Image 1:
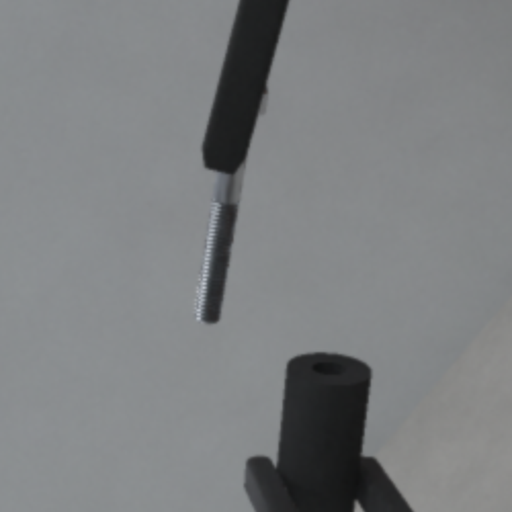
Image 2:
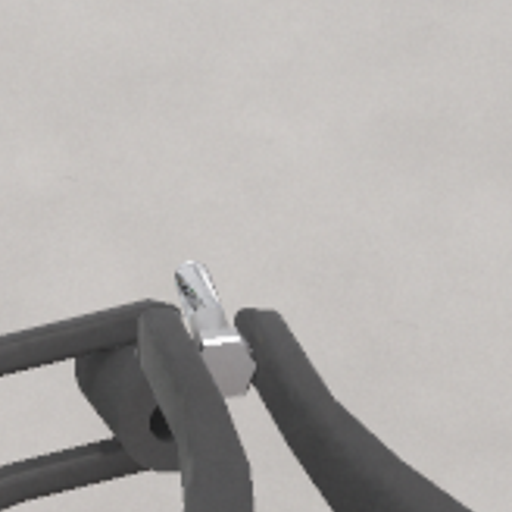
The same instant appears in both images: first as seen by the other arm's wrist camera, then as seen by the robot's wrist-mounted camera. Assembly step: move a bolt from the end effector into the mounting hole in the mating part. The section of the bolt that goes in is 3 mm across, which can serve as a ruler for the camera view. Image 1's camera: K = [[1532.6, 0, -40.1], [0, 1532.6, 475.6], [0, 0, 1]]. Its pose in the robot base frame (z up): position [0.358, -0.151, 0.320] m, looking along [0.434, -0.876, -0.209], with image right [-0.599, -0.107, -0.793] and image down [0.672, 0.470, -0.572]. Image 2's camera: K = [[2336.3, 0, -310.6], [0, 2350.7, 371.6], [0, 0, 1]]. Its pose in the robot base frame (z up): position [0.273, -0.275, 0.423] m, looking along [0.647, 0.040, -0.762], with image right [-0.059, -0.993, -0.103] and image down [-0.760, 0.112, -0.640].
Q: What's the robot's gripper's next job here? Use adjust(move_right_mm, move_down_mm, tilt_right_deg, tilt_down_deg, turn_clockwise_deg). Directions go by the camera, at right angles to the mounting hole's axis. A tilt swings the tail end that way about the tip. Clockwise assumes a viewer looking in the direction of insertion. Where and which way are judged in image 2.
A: adjust(-0.2, 13.6, 7, -5, 0)
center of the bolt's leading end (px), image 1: [206, 318]
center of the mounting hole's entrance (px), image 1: [329, 368]
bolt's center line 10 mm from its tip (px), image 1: [220, 235]
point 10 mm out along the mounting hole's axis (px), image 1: [338, 281]
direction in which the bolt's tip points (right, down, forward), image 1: [-0.05, 0.82, 0.57]
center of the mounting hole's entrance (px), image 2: [170, 422]
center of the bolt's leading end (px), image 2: [191, 276]
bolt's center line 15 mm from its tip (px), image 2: [208, 325]
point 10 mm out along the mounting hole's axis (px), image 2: [194, 450]
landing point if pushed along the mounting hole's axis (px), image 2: [180, 267]
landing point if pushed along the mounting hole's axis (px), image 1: [203, 357]
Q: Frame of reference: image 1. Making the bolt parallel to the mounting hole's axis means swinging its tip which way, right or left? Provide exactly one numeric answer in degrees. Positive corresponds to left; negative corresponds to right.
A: -5
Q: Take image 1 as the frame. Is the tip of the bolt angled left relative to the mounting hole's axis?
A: yes
